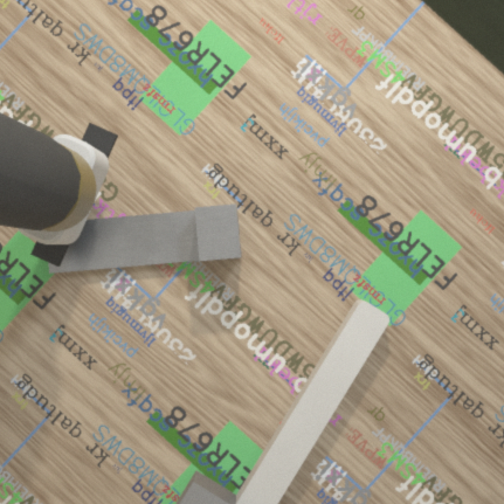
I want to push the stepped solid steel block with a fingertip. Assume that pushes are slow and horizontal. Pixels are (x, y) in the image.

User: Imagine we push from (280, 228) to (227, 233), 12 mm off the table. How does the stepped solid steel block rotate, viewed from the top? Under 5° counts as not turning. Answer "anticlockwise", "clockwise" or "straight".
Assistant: straight
